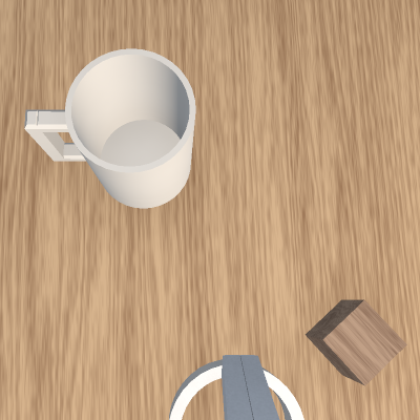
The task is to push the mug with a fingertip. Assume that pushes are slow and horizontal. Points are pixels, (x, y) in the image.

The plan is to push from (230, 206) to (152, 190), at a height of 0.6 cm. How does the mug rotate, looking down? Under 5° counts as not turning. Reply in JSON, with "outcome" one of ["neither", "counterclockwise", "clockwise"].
{"outcome": "clockwise"}
